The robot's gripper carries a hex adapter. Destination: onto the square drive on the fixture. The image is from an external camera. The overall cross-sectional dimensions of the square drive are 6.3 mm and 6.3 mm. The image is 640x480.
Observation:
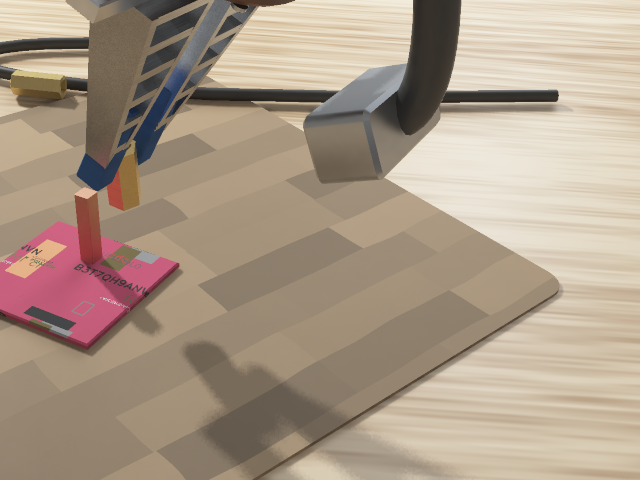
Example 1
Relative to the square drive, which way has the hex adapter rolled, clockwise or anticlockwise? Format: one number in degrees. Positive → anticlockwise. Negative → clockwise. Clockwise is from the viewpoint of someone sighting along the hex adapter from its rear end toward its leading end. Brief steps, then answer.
Across its leading end, its midline runs from (111, 193) to (138, 205)
Matched to the square drive, that would run from (111, 193) to (138, 205)
So it's rolled about 0°
=> 0
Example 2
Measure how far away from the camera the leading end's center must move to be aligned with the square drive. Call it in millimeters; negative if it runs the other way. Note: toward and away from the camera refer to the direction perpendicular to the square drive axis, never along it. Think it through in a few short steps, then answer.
Leading end at (125, 199), square drive at (85, 193)
Gap along the axis ≈ 2.3 mm
Pushed straight on, it lands at (125, 204)
Its miss has a component of 14.1 px nearer to the camera
Scale that way ≈ 1.37 px/mm
Offset = 14.1 / 1.37 = 10.3 mm
=> +10.3
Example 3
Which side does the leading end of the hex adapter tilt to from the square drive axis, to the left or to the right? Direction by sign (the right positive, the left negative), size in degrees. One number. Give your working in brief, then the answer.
Leading end at (125, 199)
10 mm back along its center line: (122, 180)
If it were straight, that would be at (123, 176)
The difference has a component of 1.3 px to the left
At about 2.76 px/mm, that's 1.3 / 2.76 = 0.5 mm
Its rear end leans asin(0.5 / 10) = 3° that way, so its leading end points to the right
=> +3
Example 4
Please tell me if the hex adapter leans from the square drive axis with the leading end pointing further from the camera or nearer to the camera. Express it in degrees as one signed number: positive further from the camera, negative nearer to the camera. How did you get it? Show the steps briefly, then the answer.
If it were straight, the hex adapter would be seen about 59° from end-on
It's seen about 45° from end-on
Its rear end leans 59 - 45 = 14° nearer to the camera, so its leading end points further from the camera
=> +14
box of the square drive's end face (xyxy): [73, 187, 97, 199]
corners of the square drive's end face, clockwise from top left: (73, 194), (84, 187), (97, 191), (87, 199)
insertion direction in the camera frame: [-0.06, 0.83, 0.55]
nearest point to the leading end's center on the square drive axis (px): (85, 187)
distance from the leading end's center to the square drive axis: 17.7 mm
